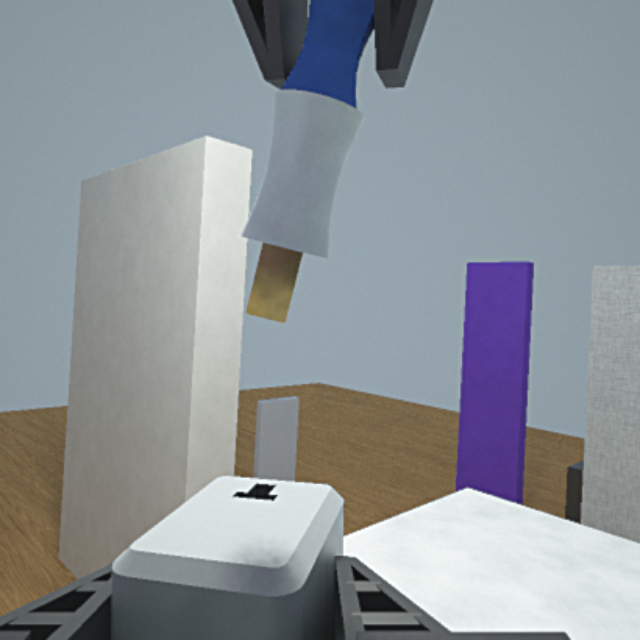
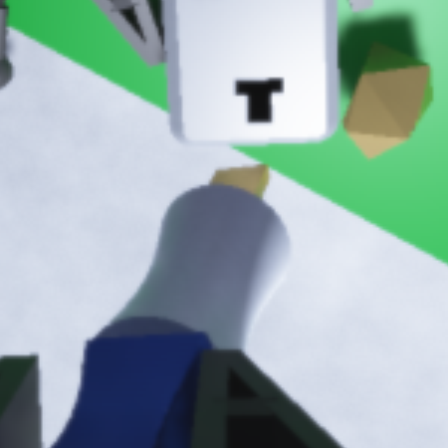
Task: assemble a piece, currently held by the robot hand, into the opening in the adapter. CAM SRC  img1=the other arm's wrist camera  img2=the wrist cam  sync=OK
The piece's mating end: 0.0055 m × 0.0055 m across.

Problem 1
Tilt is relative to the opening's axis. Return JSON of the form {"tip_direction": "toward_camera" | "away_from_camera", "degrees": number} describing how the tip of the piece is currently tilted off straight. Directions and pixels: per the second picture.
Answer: {"tip_direction": "away_from_camera", "degrees": 3.3}
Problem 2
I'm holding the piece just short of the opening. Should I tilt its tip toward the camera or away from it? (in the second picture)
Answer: Toward the camera.
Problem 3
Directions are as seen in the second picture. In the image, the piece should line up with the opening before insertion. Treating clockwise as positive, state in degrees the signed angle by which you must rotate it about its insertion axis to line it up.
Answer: +12.2°
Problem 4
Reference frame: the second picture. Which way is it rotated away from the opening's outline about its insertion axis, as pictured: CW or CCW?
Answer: CCW
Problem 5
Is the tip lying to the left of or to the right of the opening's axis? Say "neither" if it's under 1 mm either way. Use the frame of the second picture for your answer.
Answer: Left
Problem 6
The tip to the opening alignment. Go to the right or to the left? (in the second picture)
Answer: Right
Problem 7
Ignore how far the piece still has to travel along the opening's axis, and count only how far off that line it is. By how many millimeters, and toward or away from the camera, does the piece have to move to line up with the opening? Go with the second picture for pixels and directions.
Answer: 3 mm away from the camera.
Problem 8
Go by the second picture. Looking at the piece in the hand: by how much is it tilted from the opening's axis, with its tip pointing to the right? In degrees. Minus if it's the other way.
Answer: 14.9
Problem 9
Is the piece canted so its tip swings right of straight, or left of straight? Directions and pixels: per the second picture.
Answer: Right
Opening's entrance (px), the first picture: (259, 491)
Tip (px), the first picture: (267, 316)
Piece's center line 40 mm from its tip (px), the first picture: (338, 28)
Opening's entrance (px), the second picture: (259, 101)
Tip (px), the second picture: (248, 190)
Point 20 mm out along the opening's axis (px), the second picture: (267, 187)
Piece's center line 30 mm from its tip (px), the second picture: (156, 395)
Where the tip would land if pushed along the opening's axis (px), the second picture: (241, 78)
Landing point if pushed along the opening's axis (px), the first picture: (266, 500)
